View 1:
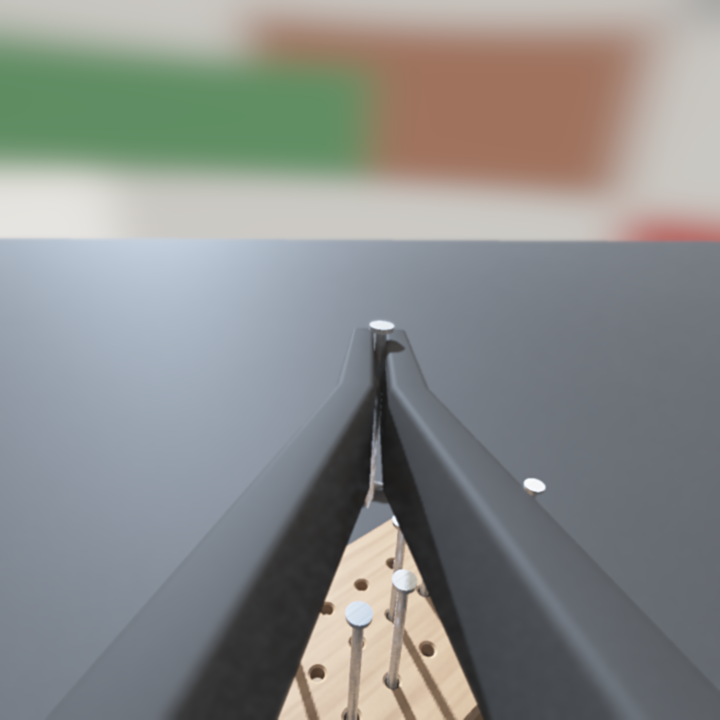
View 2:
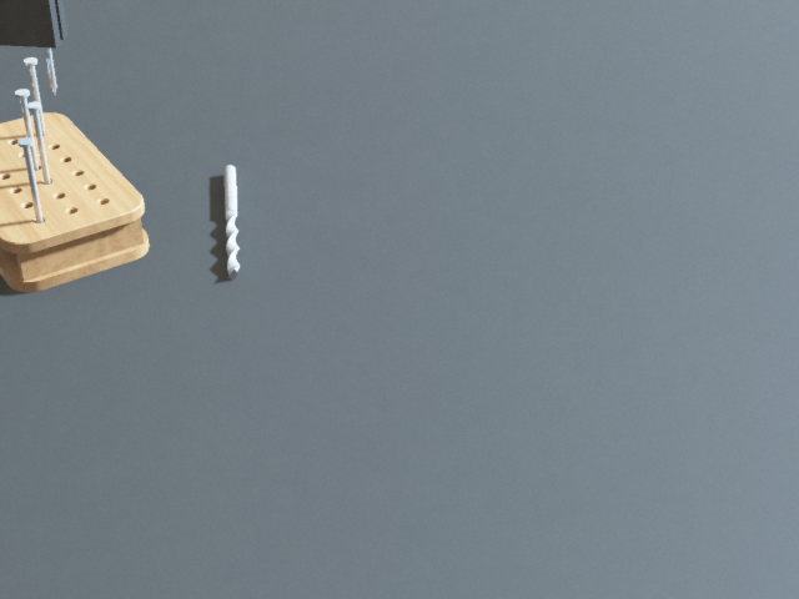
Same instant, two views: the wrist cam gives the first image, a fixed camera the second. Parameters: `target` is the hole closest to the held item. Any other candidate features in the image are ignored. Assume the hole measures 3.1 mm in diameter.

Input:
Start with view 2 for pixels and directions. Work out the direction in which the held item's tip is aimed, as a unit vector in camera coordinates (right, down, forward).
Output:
[-0.03, 0.81, 0.59]

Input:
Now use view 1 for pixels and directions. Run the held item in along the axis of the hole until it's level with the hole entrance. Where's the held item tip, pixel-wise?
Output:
[361, 585]

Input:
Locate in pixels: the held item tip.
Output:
[367, 507]

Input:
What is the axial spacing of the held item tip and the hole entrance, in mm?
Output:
24.6 mm

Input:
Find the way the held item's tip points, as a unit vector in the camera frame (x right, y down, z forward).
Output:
[-0.06, 0.91, 0.42]

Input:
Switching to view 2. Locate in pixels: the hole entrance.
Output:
[65, 159]

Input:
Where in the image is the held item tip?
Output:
[54, 95]

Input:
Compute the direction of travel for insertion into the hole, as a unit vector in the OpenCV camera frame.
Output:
[-0.02, 0.81, 0.59]

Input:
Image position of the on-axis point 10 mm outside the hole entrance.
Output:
[61, 133]

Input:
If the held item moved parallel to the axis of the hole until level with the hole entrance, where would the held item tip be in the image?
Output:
[65, 159]

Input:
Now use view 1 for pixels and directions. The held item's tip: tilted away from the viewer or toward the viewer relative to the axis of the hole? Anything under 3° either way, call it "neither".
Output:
neither

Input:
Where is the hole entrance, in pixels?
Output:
[361, 585]

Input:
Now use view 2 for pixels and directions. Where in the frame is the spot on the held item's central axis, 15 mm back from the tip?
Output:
[48, 53]

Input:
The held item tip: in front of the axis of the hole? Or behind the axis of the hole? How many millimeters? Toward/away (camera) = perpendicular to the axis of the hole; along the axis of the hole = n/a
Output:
behind, 0.1 mm

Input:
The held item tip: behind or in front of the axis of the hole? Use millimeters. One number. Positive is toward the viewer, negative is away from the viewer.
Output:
-0.1
